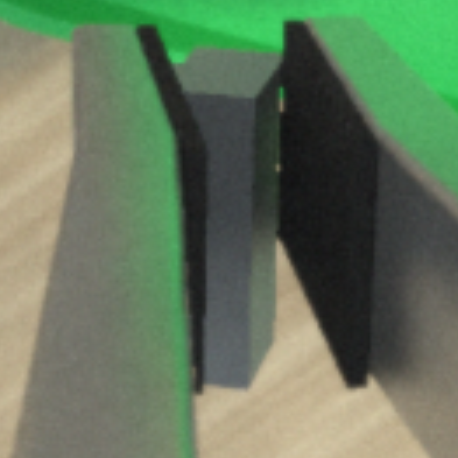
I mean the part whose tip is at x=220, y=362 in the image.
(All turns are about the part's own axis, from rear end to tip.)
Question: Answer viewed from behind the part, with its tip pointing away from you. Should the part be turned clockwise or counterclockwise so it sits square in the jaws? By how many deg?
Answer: Counterclockwise, 23 deg
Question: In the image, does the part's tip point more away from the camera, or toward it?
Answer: Away
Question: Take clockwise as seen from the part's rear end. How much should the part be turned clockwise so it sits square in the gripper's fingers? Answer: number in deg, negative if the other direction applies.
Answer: -23
